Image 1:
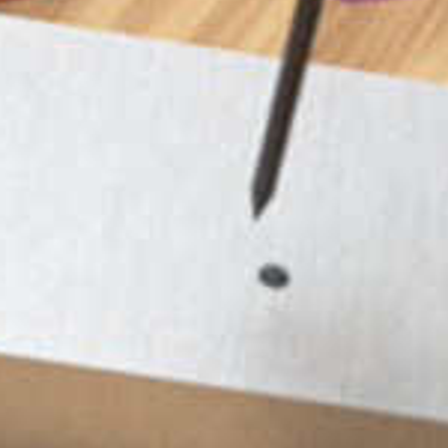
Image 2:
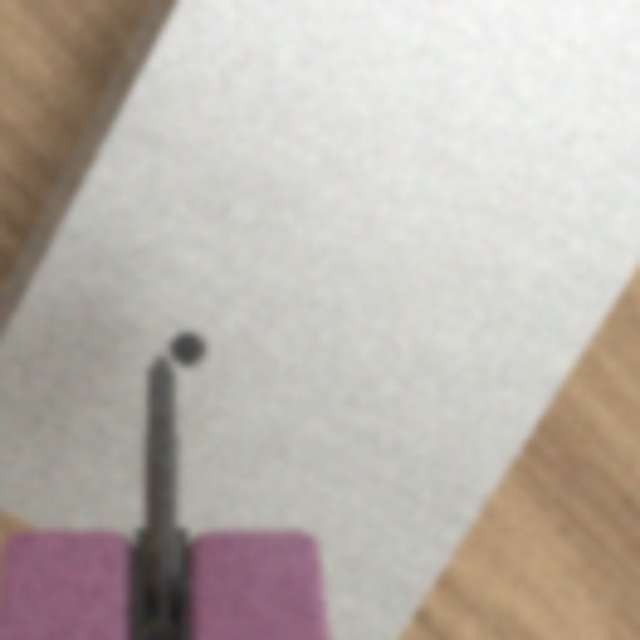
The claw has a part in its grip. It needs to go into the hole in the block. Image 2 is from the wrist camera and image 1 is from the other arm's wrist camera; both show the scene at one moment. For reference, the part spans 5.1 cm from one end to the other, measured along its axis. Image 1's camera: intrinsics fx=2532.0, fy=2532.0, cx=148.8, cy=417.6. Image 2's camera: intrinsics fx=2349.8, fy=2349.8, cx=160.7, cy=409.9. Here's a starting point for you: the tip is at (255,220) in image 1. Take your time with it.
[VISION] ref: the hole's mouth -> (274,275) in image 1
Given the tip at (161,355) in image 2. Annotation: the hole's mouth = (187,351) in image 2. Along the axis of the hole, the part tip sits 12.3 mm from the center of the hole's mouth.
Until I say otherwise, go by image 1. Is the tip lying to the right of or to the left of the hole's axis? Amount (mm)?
left, 3.1 mm
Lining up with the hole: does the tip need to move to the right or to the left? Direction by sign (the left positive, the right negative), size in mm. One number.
-3.1
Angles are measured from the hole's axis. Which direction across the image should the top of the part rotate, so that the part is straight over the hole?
Left
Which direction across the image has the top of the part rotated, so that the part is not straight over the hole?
Right
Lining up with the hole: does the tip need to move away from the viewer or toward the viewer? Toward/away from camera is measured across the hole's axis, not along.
away
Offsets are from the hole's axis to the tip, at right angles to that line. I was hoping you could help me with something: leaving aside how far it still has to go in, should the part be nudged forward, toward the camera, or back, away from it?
back
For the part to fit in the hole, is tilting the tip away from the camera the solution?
Yes
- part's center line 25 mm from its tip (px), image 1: (301,35)
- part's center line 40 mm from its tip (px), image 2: (161,585)
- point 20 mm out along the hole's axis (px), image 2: (187,438)
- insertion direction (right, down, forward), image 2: [0.01, -0.42, 0.91]
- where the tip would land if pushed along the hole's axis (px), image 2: (162,305)
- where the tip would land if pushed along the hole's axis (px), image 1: (240,300)
